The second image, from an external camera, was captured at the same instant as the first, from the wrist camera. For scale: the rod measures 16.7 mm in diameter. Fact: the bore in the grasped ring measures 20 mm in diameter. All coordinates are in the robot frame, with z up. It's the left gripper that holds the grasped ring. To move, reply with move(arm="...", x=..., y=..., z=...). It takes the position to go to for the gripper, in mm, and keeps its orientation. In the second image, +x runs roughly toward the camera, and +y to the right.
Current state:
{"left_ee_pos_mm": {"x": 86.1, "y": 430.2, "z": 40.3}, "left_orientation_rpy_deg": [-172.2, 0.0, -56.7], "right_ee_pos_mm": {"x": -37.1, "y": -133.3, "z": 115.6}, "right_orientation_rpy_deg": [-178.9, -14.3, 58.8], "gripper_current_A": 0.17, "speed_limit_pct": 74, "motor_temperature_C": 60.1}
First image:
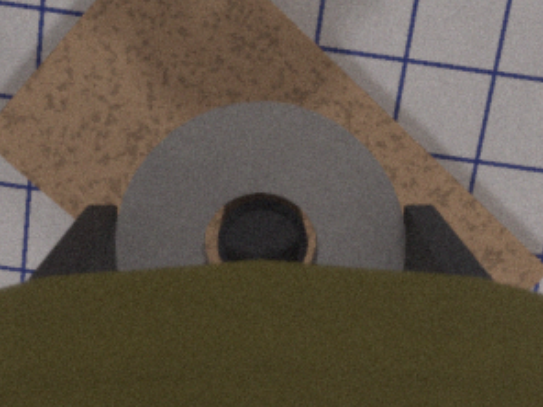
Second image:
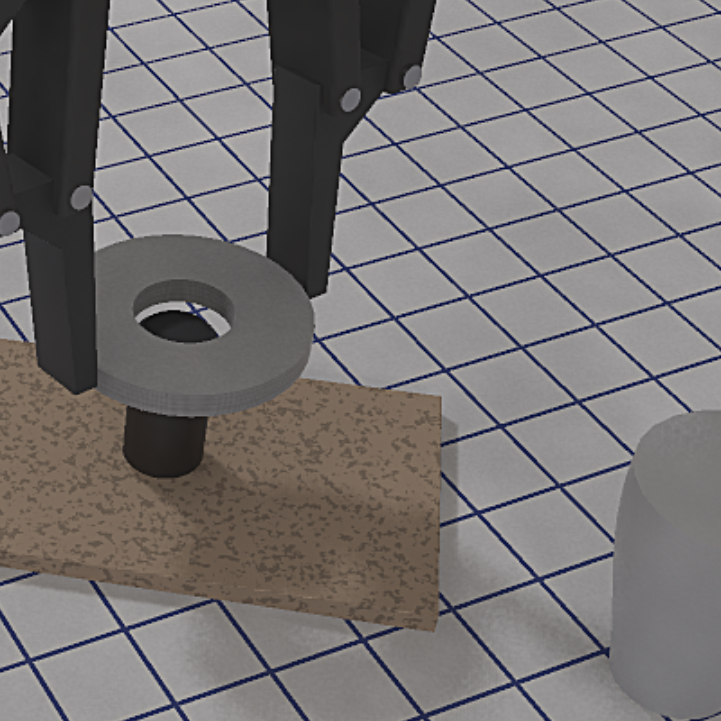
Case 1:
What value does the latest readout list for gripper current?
0.17 A
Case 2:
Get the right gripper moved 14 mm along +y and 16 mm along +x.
move(arm="right", x=-21.1, y=-119.3, z=115.6)
